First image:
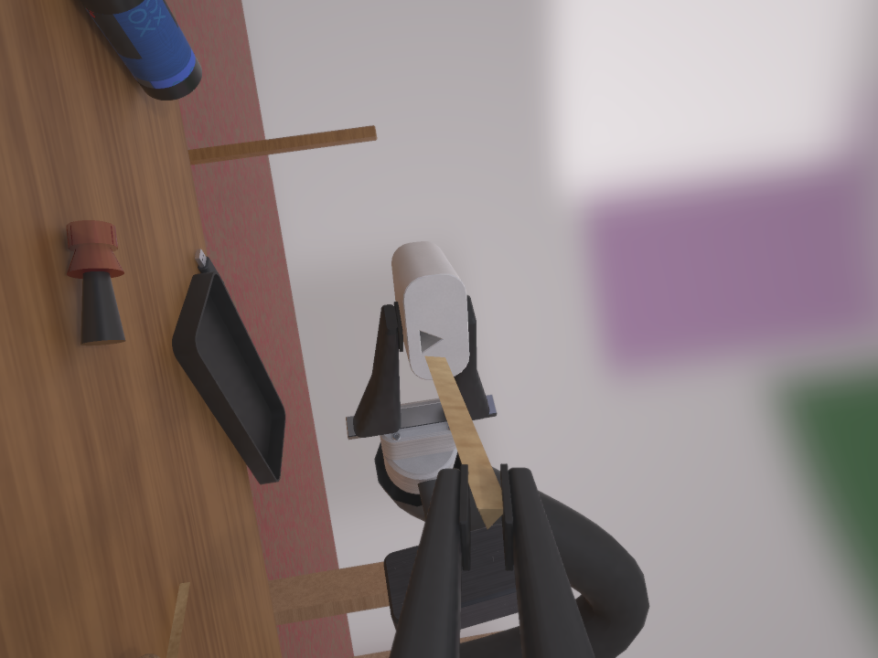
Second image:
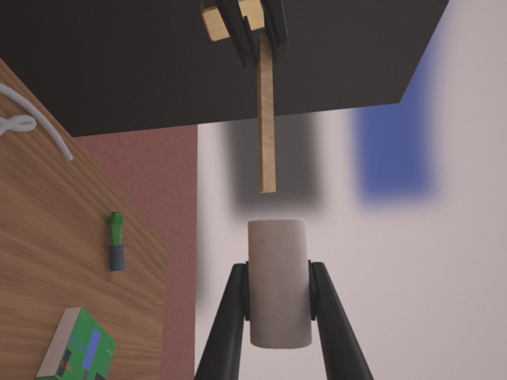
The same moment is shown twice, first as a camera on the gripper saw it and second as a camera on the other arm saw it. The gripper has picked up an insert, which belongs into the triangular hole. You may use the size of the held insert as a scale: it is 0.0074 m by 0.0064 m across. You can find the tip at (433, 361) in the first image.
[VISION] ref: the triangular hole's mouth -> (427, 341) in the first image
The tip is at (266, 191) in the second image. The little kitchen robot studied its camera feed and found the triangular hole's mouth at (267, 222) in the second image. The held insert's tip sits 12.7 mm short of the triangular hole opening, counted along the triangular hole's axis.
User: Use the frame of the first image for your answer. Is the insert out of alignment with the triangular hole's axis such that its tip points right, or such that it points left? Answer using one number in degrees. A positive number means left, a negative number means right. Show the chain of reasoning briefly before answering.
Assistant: Tip at (433, 361)
50 mm back along its center line: (467, 451)
If it were straight, that would be at (466, 452)
The difference has a component of 1.6 px right
At about 3.88 px/mm, that's 1.6 / 3.88 = 0.4 mm
Its rear end leans asin(0.4 / 50) = 0° that way
Answer: 0
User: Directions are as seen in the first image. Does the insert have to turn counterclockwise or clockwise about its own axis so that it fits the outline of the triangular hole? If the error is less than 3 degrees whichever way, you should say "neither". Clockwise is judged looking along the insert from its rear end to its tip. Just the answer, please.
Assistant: Clockwise
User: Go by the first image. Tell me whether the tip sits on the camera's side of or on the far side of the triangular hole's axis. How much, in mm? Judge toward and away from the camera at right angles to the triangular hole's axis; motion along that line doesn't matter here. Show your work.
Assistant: The first image: tip at (433, 361), triangular hole at (427, 341)
The second image: tip at (266, 191), triangular hole at (267, 222)
Let g be the gap along the axis, d the offset away from the first image's camera, and s the offset to the right in the first image
s ≈ -0.4 mm
In the first image it looks 7.4 mm out along the axis: 0.46 g + 0.89 d = 7.4
In the second image it looks 12.8 mm out along the axis: 1.0 g + 0.06 d - 0.01 s = 12.8
Solving: g = 12.7 mm, d = 1.8 mm
Answer: Far side, 1.8 mm
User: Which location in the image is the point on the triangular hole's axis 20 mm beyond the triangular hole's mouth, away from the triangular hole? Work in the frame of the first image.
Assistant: (437, 367)
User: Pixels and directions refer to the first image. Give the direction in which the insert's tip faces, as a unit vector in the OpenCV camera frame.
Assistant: [-0.18, -0.40, 0.90]
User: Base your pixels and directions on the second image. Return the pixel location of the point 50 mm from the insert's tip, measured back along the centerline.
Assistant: (263, 83)
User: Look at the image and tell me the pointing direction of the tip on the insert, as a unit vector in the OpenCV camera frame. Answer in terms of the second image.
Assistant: [0.02, 0.98, -0.17]
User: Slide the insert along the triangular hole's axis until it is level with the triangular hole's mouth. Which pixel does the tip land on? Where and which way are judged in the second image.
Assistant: (267, 221)
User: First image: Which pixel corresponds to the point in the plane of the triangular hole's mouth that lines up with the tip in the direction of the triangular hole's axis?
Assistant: (428, 345)
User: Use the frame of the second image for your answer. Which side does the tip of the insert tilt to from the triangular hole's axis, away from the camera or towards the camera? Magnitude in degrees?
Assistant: 0 degrees
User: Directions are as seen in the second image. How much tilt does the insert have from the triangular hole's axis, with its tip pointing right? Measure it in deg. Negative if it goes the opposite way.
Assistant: 0
